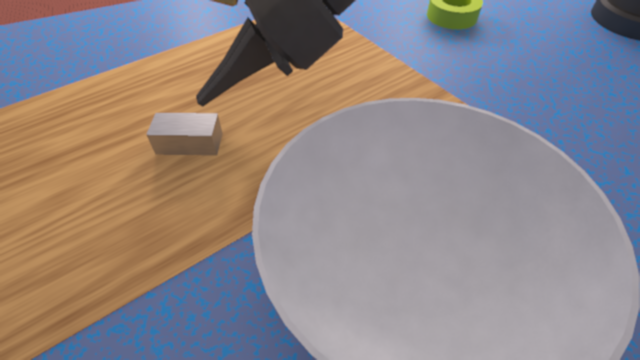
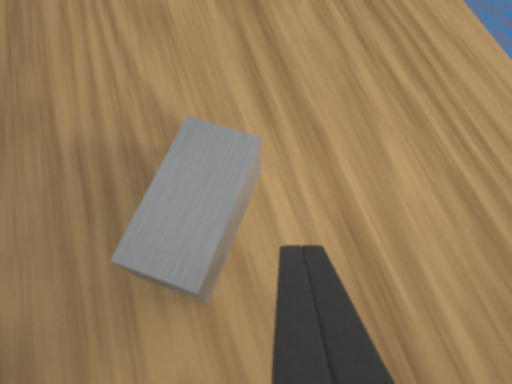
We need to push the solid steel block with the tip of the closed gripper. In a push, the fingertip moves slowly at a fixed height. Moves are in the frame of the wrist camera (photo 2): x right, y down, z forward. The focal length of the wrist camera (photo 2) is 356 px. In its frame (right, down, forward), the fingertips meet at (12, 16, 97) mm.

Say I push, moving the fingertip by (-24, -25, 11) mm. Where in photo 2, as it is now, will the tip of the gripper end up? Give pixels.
(216, 163)

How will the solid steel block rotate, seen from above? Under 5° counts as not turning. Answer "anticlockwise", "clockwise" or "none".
anticlockwise
